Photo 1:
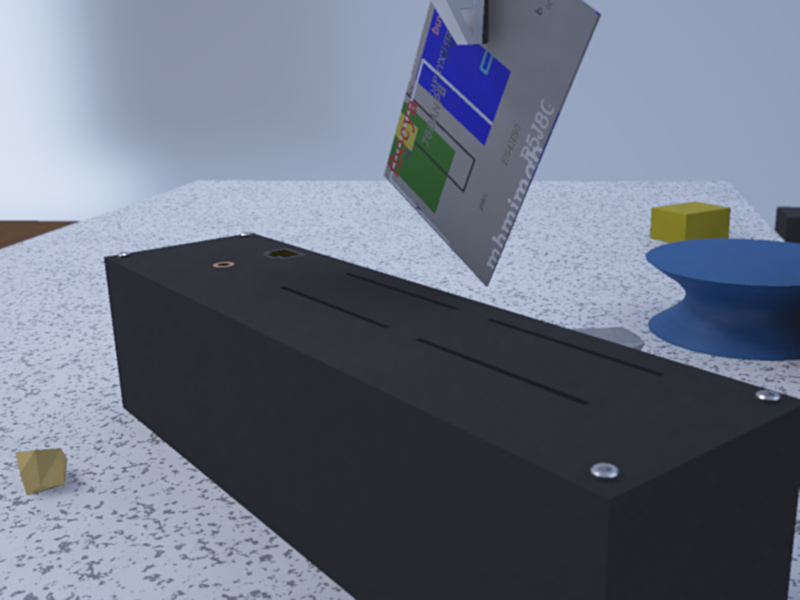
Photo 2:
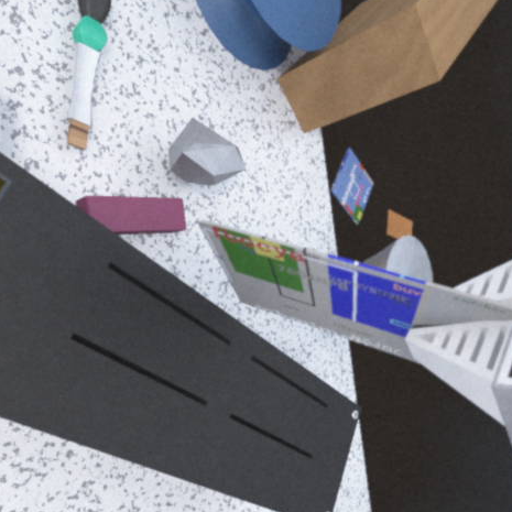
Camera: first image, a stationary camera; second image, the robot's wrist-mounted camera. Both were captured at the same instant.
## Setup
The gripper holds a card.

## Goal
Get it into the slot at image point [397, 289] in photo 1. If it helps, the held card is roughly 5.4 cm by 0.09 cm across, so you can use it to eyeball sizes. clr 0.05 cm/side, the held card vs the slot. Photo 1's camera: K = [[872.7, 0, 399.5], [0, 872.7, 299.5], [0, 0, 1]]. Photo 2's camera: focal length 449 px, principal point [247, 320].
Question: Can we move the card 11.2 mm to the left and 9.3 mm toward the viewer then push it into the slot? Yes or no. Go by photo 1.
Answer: No. Swing the card's rear end 15° to the left and 28° away from the viewer, pivoting on its leading end. Then make that move, and slide it straight in.

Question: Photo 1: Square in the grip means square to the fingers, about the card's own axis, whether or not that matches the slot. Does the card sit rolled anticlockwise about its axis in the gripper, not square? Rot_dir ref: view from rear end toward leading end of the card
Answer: yes

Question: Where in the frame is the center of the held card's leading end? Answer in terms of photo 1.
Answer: [433, 228]

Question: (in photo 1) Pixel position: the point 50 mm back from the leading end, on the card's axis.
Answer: [480, 87]

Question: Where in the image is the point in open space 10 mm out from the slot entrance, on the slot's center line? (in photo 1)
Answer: [396, 257]

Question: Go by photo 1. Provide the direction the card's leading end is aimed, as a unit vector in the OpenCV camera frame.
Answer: [-0.22, 0.70, 0.68]

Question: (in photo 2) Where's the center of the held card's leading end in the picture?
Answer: [222, 267]

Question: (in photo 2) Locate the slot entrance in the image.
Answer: [176, 308]

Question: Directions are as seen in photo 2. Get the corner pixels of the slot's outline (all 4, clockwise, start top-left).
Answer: [111, 262], [230, 340], [228, 345], [108, 267]

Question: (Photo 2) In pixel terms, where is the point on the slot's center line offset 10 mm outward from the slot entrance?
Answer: [194, 307]

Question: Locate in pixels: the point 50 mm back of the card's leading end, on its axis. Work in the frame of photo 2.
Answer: [375, 315]

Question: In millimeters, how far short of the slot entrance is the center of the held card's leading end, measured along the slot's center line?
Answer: 16.5 mm

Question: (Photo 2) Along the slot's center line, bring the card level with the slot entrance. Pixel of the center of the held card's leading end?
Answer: [191, 271]

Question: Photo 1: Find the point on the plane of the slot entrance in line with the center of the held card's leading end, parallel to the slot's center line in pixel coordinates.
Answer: [434, 281]

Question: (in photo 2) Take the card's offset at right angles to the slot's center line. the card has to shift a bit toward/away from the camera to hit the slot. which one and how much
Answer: toward, 7.9 mm
